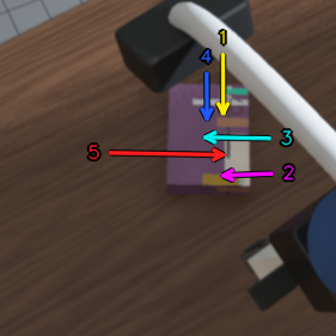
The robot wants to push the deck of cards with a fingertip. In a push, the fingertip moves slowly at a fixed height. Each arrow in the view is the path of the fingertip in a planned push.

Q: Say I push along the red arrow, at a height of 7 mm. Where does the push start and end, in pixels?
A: From [110, 152] to [223, 154]

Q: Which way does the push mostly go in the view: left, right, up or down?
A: right

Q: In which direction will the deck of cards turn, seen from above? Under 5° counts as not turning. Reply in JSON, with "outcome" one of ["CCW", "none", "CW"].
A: {"outcome": "CCW"}
